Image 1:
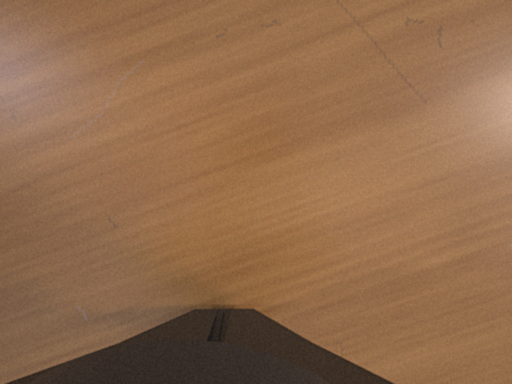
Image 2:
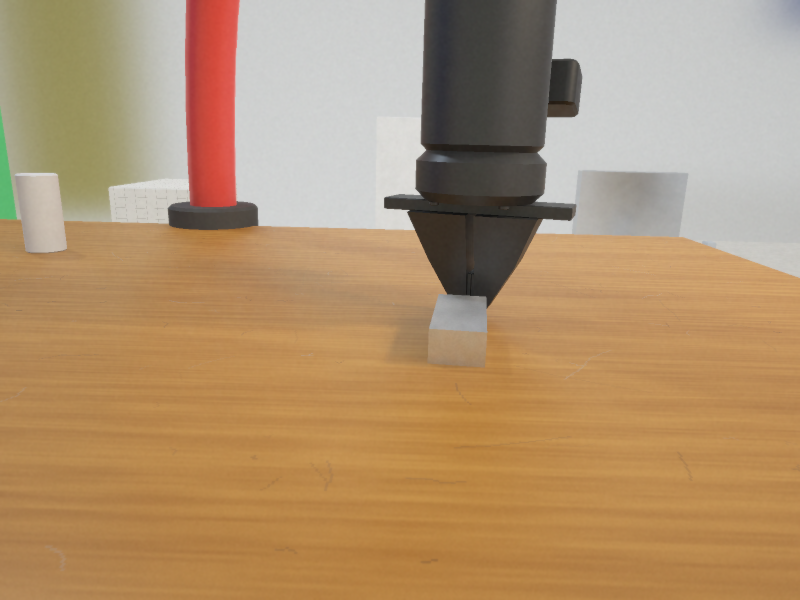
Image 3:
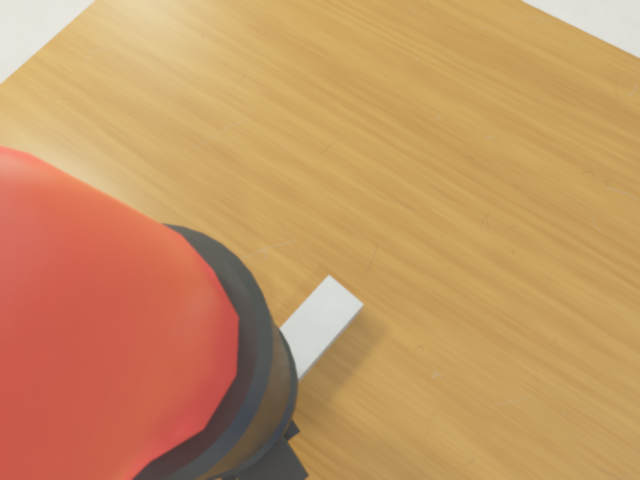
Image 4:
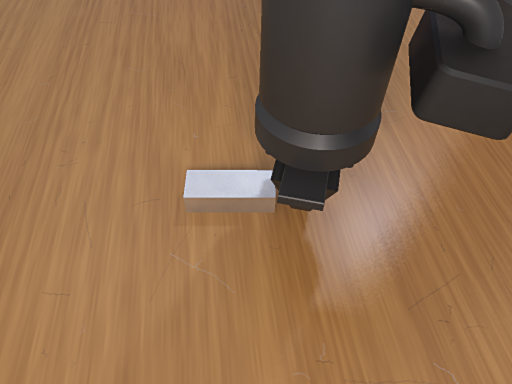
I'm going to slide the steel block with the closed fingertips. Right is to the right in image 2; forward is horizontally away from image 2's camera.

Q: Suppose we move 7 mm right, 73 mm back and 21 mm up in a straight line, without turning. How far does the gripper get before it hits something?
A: About 12 mm
